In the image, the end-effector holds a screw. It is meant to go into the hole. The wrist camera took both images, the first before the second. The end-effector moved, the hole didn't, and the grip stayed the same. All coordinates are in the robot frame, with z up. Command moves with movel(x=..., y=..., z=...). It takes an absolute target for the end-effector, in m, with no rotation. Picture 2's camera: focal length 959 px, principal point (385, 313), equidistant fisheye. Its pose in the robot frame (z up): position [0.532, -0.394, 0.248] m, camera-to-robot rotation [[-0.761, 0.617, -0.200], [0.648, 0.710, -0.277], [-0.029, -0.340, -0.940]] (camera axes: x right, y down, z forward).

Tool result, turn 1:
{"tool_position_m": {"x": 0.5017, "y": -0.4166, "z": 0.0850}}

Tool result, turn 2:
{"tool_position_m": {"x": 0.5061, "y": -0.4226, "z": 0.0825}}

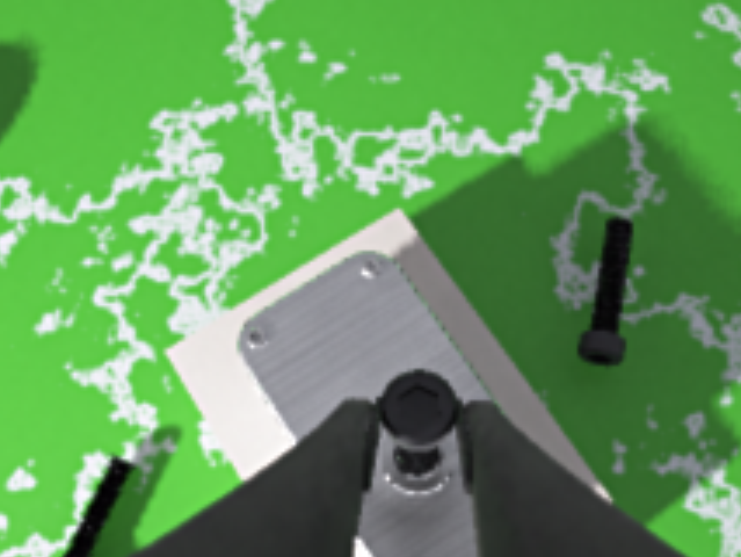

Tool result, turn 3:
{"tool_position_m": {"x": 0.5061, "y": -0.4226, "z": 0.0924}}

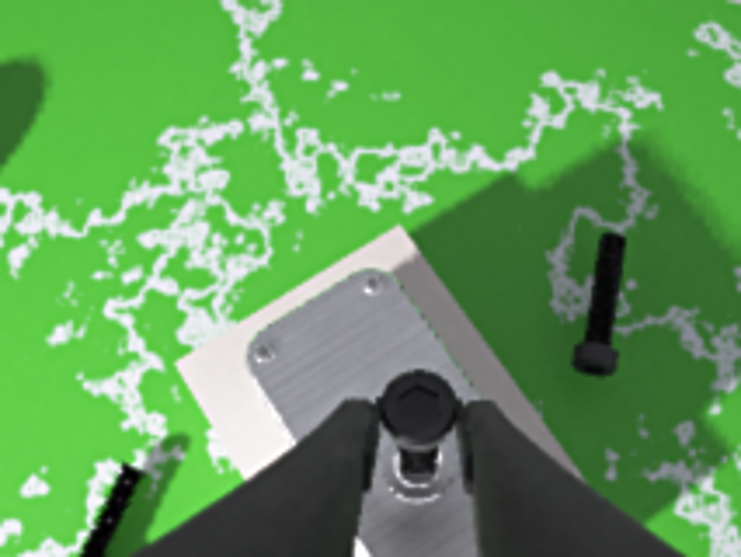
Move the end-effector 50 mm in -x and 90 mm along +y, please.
movel(x=0.4561, y=-0.3326, z=0.0924)

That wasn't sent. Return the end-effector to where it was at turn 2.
movel(x=0.5061, y=-0.4226, z=0.0825)
